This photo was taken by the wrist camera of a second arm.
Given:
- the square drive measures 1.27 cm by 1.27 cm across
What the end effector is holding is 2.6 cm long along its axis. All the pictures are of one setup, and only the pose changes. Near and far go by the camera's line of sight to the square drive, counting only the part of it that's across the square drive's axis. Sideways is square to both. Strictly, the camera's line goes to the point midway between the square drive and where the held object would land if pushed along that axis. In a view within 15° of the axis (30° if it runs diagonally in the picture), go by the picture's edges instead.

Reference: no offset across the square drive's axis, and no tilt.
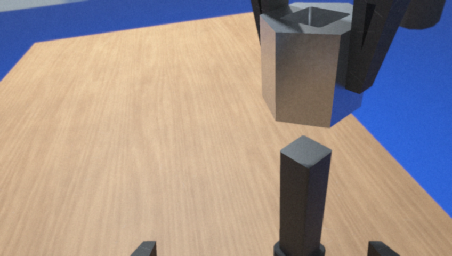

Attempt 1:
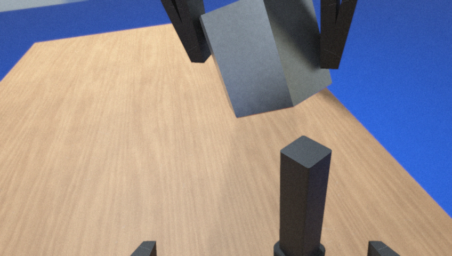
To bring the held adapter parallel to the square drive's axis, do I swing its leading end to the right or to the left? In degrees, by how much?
17° left
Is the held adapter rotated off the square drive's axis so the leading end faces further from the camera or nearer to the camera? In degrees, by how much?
14° nearer

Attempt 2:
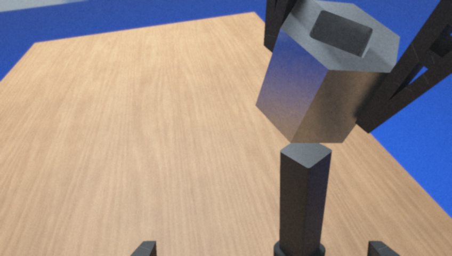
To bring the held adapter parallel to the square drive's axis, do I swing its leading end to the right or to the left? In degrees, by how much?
17° right
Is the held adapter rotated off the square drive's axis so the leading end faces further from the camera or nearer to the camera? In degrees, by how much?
14° further

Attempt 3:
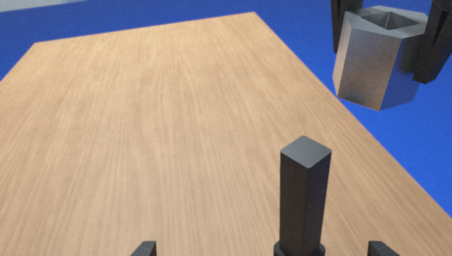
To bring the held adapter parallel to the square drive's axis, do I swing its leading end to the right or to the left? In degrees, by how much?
4° right
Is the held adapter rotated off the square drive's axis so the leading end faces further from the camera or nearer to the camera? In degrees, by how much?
2° further

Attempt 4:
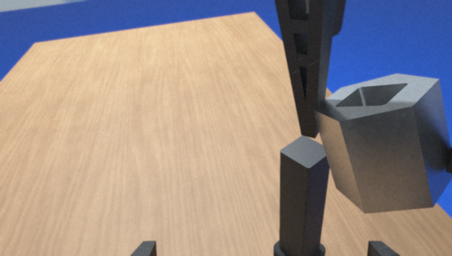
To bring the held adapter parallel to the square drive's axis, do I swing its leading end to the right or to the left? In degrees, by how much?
21° left
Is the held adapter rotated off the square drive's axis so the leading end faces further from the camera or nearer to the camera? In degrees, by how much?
10° nearer

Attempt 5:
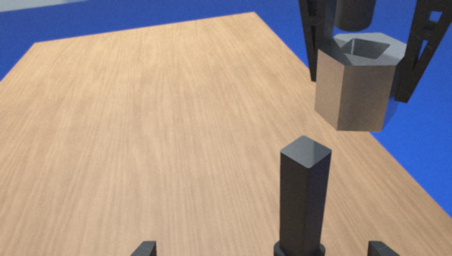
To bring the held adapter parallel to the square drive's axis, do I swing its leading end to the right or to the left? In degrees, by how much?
1° left
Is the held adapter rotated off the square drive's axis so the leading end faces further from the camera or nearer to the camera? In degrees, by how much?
2° further

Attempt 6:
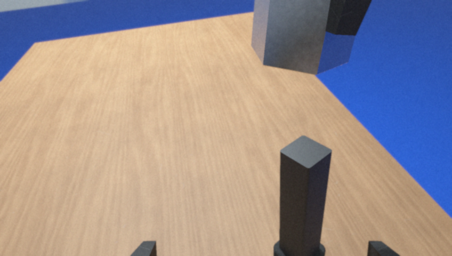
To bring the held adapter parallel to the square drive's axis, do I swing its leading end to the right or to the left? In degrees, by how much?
7° right
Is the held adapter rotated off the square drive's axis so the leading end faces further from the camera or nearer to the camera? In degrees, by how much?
2° nearer
